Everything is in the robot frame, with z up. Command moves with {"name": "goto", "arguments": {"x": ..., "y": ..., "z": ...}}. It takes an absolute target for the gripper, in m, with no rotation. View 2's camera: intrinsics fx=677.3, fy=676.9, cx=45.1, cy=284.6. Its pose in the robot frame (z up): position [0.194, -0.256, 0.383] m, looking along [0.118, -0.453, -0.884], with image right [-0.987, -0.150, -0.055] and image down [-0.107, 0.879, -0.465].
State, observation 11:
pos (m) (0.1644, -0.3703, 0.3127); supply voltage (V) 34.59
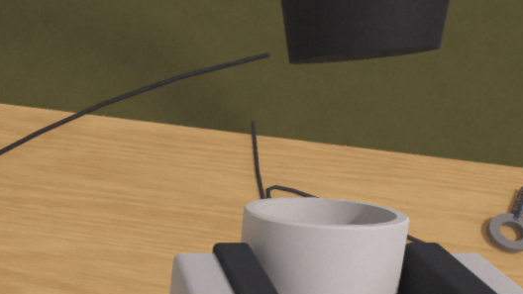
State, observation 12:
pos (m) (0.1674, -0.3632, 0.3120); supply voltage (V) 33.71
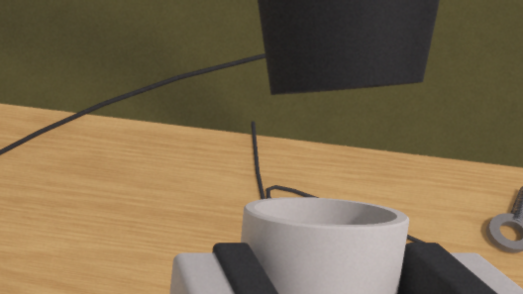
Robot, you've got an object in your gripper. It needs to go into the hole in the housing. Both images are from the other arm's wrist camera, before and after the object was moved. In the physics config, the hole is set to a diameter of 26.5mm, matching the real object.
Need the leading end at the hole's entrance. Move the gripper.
{"name": "goto", "arguments": {"x": 0.1624, "y": -0.3587, "z": 0.2835}}
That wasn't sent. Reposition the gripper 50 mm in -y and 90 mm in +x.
{"name": "goto", "arguments": {"x": 0.2574, "y": -0.4132, "z": 0.3120}}
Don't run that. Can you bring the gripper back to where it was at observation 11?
{"name": "goto", "arguments": {"x": 0.1644, "y": -0.3703, "z": 0.3127}}
